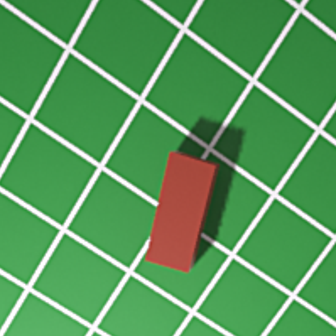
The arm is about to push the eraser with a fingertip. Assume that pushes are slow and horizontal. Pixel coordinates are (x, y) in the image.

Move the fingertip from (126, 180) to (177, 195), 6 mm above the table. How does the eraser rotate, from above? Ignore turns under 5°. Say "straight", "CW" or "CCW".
CW
